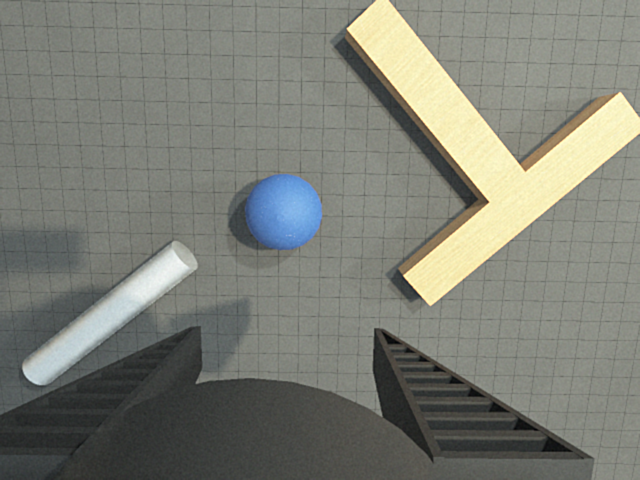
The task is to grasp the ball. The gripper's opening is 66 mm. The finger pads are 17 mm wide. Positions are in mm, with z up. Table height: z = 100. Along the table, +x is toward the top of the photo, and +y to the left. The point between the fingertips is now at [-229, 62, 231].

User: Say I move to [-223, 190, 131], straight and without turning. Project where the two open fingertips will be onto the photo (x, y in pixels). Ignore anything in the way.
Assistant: [31, 267] and [141, 268]

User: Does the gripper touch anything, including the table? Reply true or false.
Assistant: false
